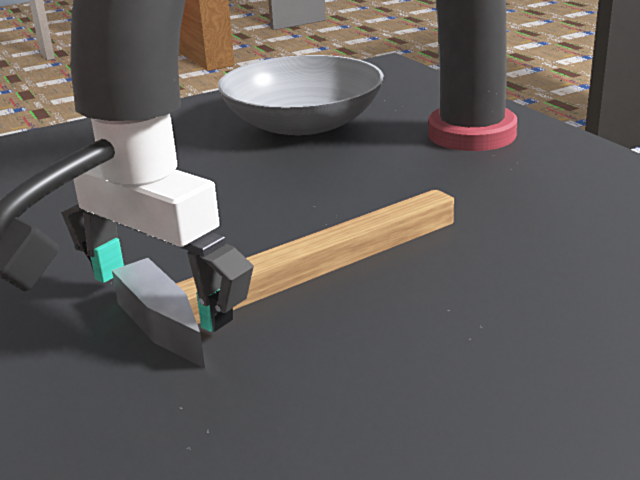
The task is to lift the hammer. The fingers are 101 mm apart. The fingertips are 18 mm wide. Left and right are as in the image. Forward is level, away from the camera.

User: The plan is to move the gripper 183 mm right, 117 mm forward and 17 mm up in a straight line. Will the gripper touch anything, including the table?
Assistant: No
